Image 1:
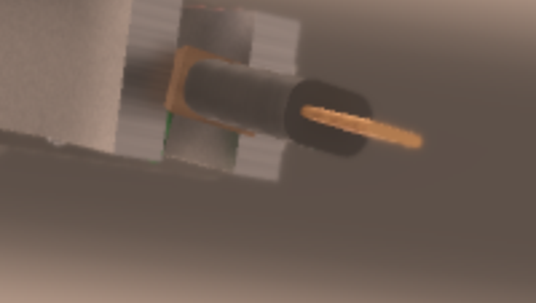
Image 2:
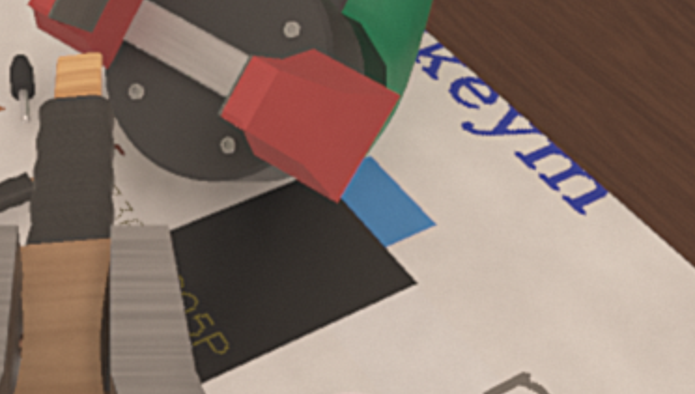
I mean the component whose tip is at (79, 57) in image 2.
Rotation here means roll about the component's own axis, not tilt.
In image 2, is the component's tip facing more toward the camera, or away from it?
away

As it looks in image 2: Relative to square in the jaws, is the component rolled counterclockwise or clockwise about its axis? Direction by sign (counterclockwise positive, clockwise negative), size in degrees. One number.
6

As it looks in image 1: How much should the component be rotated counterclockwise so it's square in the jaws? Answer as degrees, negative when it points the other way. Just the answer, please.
6
